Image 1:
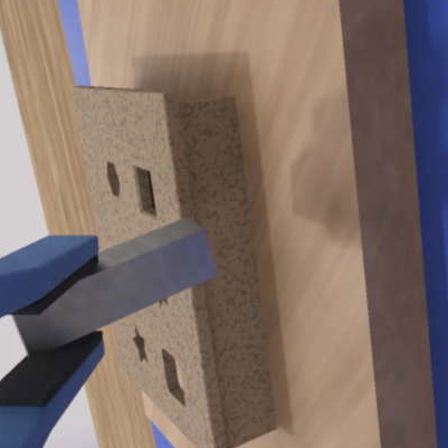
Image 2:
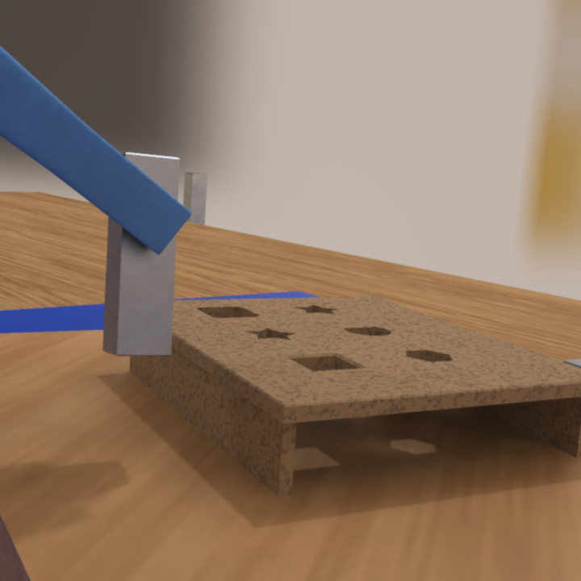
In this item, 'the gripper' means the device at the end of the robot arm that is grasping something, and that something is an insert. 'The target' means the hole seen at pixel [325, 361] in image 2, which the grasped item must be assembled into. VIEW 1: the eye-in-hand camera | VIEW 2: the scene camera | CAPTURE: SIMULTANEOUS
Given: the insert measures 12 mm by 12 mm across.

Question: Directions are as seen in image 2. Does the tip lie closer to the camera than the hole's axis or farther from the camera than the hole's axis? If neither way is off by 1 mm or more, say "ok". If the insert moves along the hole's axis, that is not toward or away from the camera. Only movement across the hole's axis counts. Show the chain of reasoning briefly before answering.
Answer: Image 2: tip at x=136, y=354, hole at x=325, y=361
Image 1: tip at x=202, y=245, hole at x=144, y=192
Let g be the gap along the axis, d the offset away from image 2's camera, and s the offset to the right in image 2
s ≈ -43.0 mm
In image 2 it looks -1.8 mm out along the axis: 0.97 g + 0.24 d + 0.02 s = -1.8
In image 1 it looks 15.2 mm across the axis (down is positive): 0.8 d - 0.6 s = 15.2
Solving: g = 2.3 mm, d = -13.3 mm
=> Closer
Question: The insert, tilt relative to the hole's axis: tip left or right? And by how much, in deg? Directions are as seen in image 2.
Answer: Right, 1 deg
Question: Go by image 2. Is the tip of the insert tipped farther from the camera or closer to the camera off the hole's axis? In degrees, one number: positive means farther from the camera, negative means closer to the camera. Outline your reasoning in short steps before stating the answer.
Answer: If it were straight, the insert would be seen about 76° from end-on
It's seen about 86° from end-on
Its back end leans 86 - 76 = 10° farther from the camera, so its tip points closer to the camera
=> -10
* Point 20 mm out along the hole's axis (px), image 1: x=73, y=207
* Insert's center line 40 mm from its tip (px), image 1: x=29, y=318
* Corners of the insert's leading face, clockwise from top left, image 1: x=186, y=216, x=205, y=228, x=219, y=274, x=200, y=260
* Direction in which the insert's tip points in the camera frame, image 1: [0.82, -0.34, 0.47]
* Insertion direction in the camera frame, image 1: [0.81, -0.19, 0.55]
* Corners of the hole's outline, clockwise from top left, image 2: x=287, y=356, x=335, y=353, x=364, y=367, x=314, y=370
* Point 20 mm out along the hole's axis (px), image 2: x=332, y=278
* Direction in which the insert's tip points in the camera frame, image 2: [-0.04, 1.00, 0.00]
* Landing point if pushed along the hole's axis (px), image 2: x=135, y=364
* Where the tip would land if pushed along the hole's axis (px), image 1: x=212, y=242
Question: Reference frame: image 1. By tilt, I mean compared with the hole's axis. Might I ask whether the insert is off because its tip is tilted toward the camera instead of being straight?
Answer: Yes
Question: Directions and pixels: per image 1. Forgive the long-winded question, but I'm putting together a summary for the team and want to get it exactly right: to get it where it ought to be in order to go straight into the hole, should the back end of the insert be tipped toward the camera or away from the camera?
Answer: Toward
